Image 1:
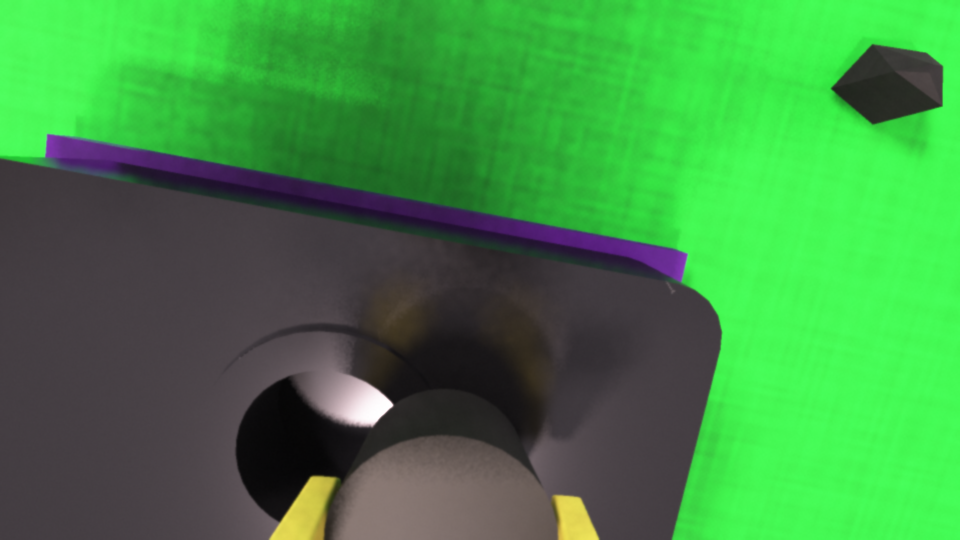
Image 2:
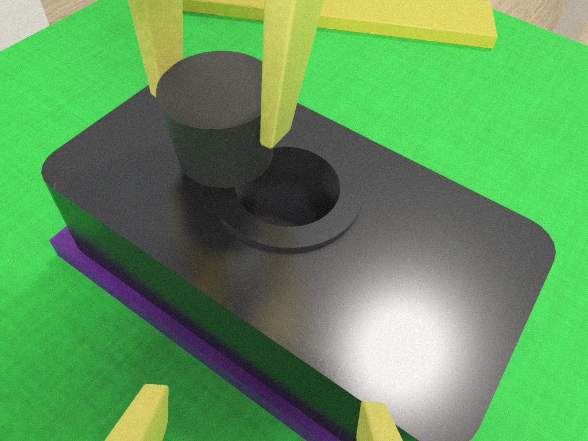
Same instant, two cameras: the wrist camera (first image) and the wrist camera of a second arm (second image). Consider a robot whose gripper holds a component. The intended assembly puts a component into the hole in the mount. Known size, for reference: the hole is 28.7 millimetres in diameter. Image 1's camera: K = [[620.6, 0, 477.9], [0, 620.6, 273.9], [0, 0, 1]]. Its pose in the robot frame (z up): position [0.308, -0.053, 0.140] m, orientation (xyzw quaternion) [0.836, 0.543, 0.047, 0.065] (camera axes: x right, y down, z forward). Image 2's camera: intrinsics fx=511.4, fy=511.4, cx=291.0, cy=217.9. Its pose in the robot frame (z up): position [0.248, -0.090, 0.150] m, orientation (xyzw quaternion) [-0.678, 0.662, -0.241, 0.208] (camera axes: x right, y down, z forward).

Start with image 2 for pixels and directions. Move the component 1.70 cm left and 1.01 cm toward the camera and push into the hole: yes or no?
No. That move goes the wrong way. Swing the component's rear end 3 deg right, pivoting on its leading end. Shift the component 1.70 cm right and 1.01 cm toward the camera. Then guide it straight in.
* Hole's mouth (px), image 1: (323, 454)
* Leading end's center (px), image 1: (442, 468)
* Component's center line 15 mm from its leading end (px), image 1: (442, 517)
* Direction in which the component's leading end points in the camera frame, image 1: [-0.05, -0.14, 0.99]
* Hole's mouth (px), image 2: (287, 184)
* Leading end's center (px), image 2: (226, 151)
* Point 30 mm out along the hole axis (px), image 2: (293, 97)
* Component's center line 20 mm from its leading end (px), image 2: (218, 94)
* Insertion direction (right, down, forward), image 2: [-0.05, 0.60, 0.80]
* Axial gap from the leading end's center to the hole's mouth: 0.21 cm
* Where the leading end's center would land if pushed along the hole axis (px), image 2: (226, 157)
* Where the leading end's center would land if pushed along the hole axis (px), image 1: (443, 461)
